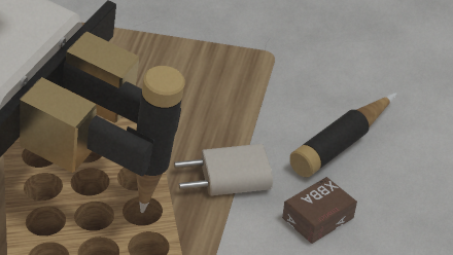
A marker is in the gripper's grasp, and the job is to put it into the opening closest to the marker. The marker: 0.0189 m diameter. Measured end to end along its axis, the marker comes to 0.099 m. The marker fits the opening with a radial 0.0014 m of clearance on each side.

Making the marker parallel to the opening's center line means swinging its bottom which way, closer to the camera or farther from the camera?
Closer
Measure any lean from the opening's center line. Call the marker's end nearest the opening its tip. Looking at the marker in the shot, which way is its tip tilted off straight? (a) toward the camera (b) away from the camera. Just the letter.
b
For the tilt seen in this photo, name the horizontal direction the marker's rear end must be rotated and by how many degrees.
Left, 7°
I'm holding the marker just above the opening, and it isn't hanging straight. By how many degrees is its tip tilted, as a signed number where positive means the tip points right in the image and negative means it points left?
-7°
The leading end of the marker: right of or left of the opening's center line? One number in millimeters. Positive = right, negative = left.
-0.1
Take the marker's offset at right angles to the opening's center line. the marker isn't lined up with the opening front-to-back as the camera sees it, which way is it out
forward, toward the camera
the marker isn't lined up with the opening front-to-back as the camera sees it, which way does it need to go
back, away from the camera
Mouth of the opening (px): (142,210)
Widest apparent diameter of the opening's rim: 40 px
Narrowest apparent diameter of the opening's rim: 29 px
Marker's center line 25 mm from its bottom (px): (147,181)
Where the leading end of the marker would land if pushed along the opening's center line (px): (142,214)
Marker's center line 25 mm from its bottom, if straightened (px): (141,178)
